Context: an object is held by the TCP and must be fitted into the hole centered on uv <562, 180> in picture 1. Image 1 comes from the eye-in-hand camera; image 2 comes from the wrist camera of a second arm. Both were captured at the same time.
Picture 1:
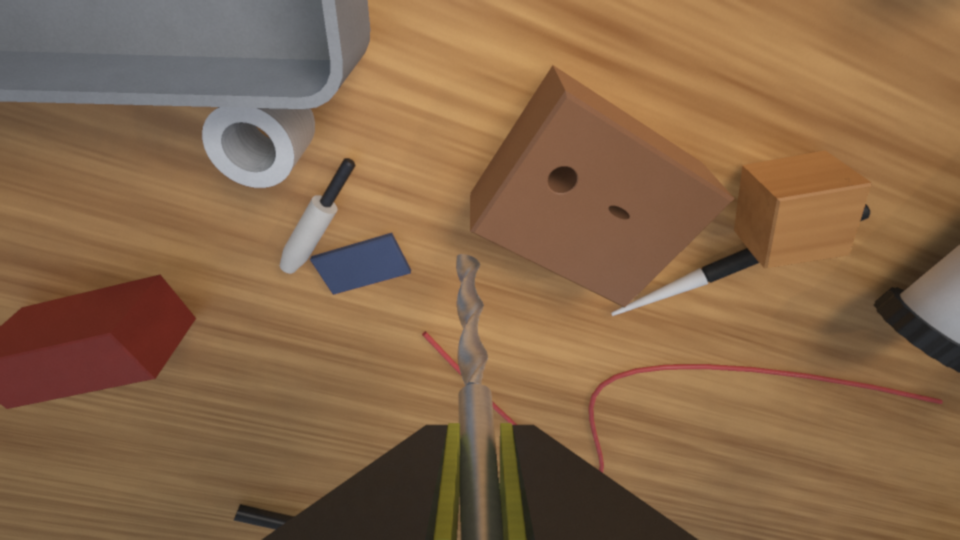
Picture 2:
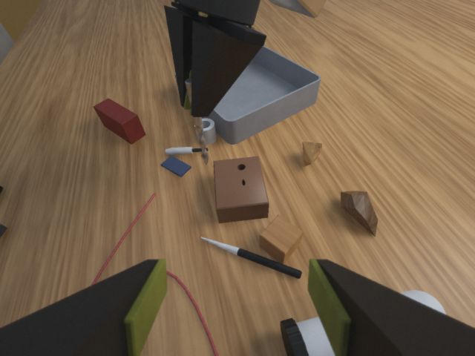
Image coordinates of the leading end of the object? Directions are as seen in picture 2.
(205, 162)

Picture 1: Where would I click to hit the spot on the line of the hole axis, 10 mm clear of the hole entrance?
(568, 198)

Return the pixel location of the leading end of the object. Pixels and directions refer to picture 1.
(467, 259)

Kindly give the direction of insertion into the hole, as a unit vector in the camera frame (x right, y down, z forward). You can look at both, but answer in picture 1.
[-0.01, -0.60, 0.80]

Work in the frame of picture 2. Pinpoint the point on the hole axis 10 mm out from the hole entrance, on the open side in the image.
(240, 159)

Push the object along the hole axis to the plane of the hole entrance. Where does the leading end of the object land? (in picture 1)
(468, 255)

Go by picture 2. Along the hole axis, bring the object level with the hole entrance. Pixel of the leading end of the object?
(206, 163)

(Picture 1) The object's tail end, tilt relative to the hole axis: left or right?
Right

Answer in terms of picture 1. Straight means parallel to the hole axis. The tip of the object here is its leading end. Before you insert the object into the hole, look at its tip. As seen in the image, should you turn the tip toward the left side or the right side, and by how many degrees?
The right side, 2 degrees

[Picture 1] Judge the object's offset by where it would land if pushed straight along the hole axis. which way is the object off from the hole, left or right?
left

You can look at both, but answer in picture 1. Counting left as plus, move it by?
-28 mm

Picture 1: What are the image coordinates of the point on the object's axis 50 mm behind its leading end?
(475, 400)

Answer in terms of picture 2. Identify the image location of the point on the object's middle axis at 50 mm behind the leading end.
(197, 121)

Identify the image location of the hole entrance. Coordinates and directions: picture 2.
(241, 166)

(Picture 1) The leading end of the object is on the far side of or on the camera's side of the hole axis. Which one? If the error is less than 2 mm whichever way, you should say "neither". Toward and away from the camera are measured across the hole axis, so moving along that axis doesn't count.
Far side

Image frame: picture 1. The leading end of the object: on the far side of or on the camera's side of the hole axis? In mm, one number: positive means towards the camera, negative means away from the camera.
-20

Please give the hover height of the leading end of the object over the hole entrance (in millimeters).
2 mm

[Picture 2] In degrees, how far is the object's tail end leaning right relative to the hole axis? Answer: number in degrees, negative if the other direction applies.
1
